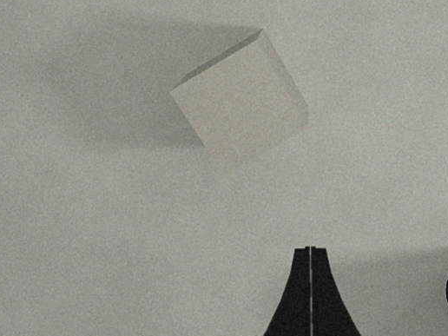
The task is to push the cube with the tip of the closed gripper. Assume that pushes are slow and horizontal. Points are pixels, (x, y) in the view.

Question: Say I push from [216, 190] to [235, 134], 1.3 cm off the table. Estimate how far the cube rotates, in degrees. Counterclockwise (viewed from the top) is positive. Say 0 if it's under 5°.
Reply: 0
